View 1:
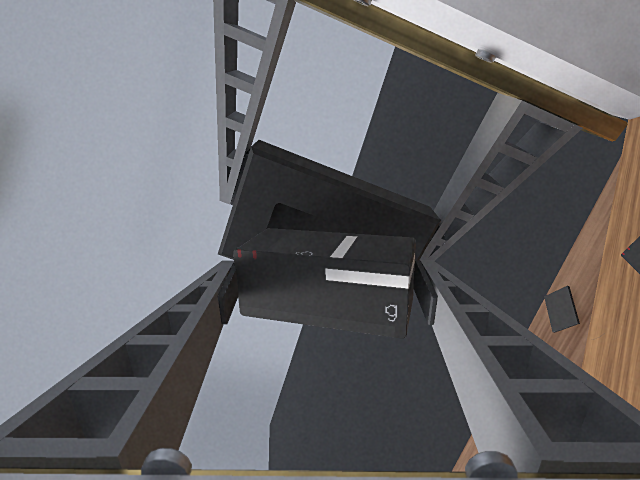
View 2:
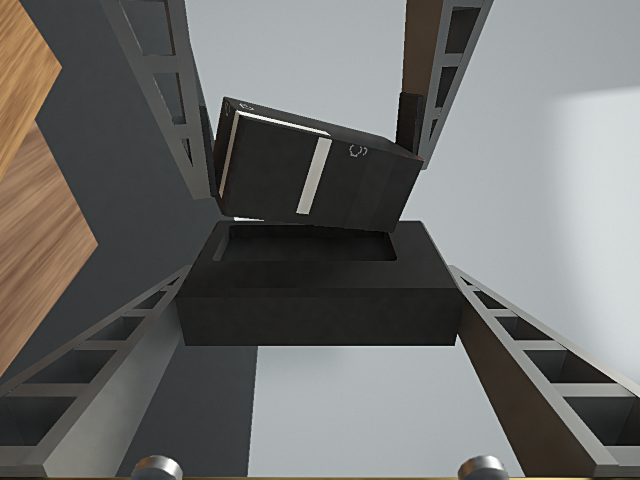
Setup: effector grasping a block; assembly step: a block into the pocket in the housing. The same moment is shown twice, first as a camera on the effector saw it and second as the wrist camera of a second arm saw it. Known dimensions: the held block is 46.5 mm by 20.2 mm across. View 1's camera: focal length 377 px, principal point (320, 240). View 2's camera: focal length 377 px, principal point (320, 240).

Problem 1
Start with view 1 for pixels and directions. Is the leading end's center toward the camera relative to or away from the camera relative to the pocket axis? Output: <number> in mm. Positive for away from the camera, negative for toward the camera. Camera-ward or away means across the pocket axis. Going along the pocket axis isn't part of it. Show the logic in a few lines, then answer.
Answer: View 1: leading end at (336, 263), pocket at (332, 254)
View 2: leading end at (304, 207), pocket at (306, 241)
Let g be the gap along the axis, d the offset away from view 1's camera, and s the offset to the right in view 1
s ≈ 1.1 mm
In view 1 it looks 3.0 mm out along the axis: 0.43 g + 0.9 d - 0.01 s = 3.0
In view 2 it looks 8.8 mm out along the axis: 0.88 g + 0.43 d - 0.18 s = 8.8
Solving: g = 11.2 mm, d = -2.0 mm
=> -2.0
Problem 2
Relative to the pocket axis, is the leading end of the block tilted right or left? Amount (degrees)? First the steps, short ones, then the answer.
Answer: Leading end at (336, 263)
20 mm back along its center line: (316, 291)
If it were straight, that would be at (339, 298)
The difference has a component of 22.0 px left
At about 3.86 px/mm, that's 22.0 / 3.86 = 5.7 mm
Its rear end leans asin(5.7 / 20) = 17° that way, so its leading end points right
=> right, 17°
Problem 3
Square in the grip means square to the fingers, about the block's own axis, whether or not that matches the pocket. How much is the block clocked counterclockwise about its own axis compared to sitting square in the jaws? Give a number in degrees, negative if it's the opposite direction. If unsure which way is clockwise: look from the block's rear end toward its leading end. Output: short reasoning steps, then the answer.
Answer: Across its leading end, its midline runs from (267, 257) to (414, 270)
Square in the fingers, that would run from (267, 256) to (414, 272)
So it's rolled about 1° counterclockwise
=> 1
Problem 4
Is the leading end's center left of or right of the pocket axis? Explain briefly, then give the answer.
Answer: Leading end at (336, 263), pocket at (332, 254)
Gap along the axis ≈ 11.2 mm
Pushed straight in, it lands at (335, 248)
Its miss has a component of 3.4 px right
Scale that way ≈ 2.98 px/mm
Offset = 3.4 / 2.98 = 1.1 mm
=> right
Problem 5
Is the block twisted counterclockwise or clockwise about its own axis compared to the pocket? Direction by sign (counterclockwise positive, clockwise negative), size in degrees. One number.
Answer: 24
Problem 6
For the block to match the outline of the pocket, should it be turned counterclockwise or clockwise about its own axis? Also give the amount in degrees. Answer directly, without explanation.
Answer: clockwise, 24°
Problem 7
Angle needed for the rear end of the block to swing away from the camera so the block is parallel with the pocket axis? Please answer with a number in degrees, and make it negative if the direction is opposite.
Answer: 6
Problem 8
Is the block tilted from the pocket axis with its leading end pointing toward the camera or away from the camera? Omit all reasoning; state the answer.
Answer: away
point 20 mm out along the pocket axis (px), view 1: (334, 283)
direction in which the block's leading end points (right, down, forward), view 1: [0.30, -0.31, 0.90]
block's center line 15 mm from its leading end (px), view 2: (321, 151)
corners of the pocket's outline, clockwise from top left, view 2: (228, 225), (385, 225), (398, 261), (211, 261)
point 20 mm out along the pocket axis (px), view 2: (304, 171)
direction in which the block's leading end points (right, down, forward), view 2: [-0.30, 0.86, 0.41]
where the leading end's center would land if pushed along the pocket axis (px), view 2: (305, 245)
